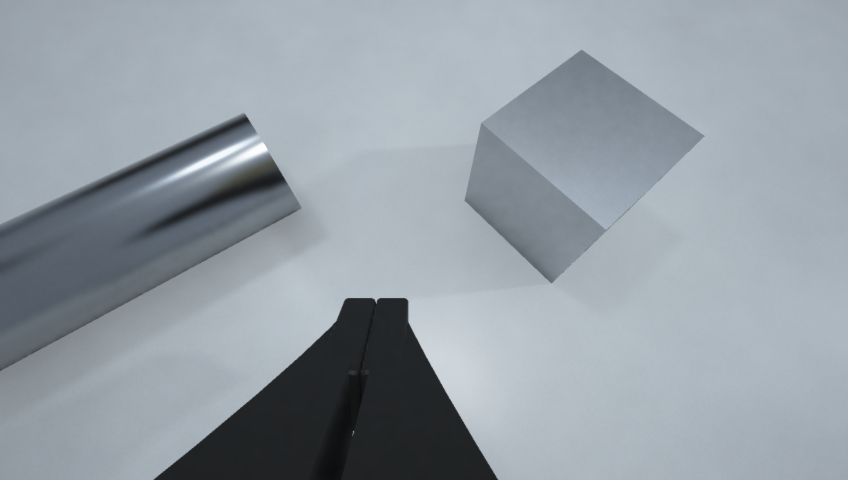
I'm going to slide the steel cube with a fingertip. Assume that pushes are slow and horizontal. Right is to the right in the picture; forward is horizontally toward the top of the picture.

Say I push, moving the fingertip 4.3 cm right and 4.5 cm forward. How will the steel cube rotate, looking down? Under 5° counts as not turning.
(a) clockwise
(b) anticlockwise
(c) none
a

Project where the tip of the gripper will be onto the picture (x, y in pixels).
[534, 164]
